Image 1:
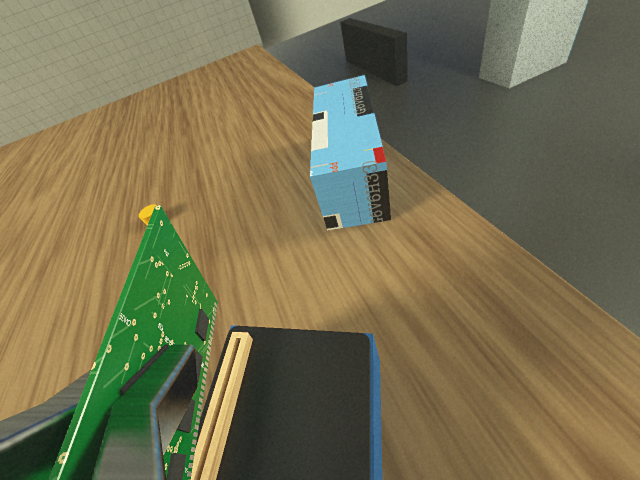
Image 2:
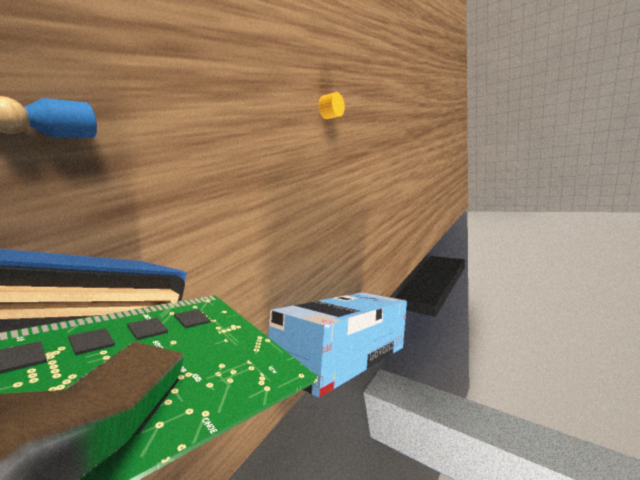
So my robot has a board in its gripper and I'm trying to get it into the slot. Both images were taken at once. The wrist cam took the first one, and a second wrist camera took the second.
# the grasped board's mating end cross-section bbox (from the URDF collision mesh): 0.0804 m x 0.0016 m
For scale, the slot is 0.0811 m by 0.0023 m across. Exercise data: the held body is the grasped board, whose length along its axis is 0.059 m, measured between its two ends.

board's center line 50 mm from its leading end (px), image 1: (125,365)
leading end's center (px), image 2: (96,317)
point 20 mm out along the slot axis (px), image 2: (59,327)
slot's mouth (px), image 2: (43,305)
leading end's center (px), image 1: (199,407)
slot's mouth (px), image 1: (206,447)
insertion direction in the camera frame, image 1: [0.12, 0.65, 0.75]
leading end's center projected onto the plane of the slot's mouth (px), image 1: (215,415)
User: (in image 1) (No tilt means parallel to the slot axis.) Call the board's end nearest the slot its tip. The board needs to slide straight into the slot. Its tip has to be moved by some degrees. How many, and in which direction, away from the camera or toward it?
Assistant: 7 degrees, toward the camera.
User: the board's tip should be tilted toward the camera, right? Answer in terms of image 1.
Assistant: yes
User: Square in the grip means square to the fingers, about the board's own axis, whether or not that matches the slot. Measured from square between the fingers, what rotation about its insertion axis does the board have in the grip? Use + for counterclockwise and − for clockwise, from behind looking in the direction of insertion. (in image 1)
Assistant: 5°
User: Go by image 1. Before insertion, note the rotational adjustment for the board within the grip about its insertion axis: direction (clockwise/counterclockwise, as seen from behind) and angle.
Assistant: Clockwise, 5°
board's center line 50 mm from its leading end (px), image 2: (160,425)
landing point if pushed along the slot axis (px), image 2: (82,303)
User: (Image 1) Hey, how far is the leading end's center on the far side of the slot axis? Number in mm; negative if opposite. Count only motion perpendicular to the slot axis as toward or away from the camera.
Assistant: 2.1
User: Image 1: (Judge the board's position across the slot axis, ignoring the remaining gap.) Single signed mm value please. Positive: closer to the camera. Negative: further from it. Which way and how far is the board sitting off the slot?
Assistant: -2.1
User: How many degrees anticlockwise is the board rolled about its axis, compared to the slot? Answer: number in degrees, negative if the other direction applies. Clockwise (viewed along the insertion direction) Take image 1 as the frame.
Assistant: 11
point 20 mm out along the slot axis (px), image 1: (180,439)
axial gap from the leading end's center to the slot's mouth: 14.1 mm
